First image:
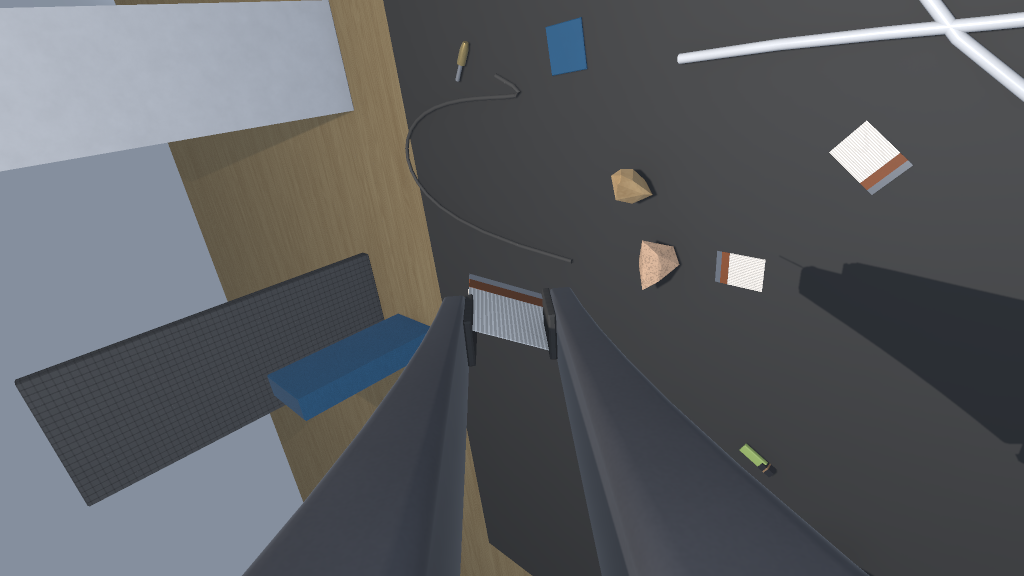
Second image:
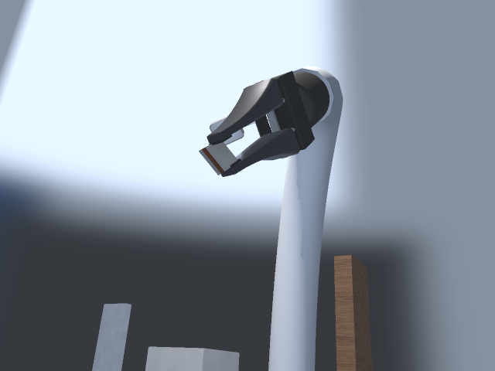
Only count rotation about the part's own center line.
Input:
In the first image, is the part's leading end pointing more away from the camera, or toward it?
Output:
Away
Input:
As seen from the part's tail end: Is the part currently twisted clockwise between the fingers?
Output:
Yes
